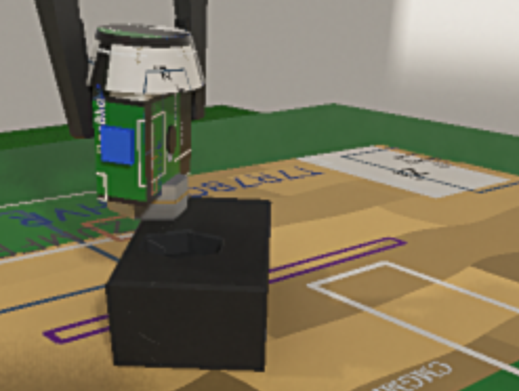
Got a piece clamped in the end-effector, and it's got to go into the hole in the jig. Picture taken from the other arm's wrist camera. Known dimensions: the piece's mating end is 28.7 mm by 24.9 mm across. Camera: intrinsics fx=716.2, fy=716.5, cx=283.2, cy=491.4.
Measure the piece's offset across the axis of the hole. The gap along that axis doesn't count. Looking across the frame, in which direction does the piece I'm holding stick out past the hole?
To the left.
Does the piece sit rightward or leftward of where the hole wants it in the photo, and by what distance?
Leftward, 12 mm
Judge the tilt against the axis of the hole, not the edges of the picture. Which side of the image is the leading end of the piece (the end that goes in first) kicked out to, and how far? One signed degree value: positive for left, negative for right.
3°
